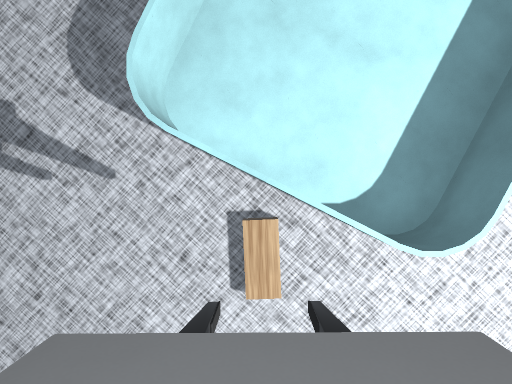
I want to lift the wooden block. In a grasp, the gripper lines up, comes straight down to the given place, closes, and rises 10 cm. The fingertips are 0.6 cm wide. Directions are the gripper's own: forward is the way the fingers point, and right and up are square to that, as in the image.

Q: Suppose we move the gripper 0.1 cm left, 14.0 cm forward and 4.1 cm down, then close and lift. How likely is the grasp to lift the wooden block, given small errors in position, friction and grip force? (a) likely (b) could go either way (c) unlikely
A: a

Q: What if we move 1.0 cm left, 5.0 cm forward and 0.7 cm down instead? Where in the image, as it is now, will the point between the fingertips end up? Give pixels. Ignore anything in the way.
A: (249, 286)

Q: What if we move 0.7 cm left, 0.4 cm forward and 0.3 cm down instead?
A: (250, 309)
